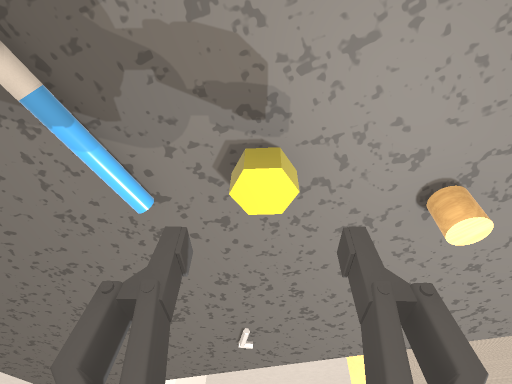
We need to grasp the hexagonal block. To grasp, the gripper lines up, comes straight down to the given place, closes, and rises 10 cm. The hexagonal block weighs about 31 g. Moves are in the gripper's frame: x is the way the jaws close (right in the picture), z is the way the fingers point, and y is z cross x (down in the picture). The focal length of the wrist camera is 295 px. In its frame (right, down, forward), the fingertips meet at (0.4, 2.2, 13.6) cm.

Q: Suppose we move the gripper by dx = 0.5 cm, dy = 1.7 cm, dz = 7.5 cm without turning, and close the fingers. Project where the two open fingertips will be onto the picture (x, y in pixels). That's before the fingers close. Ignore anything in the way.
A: (221, 170) and (321, 169)

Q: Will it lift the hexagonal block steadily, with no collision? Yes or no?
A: Yes

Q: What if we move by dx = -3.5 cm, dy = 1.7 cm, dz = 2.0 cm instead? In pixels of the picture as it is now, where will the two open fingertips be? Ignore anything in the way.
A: (139, 231) and (263, 231)

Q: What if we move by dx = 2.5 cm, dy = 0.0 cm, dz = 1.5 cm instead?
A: (246, 216) and (385, 216)

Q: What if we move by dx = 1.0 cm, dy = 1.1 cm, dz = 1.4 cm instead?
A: (218, 231) and (350, 232)

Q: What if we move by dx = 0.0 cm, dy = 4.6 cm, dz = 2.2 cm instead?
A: (209, 259) and (320, 259)

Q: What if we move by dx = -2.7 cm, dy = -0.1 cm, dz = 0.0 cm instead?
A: (133, 237) and (281, 237)

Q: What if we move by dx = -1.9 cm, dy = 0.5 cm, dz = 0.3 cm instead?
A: (155, 240) and (297, 240)

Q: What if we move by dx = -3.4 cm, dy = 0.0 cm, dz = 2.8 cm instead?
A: (137, 199) and (265, 198)

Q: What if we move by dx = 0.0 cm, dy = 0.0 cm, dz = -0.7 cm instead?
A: (187, 251) and (342, 251)
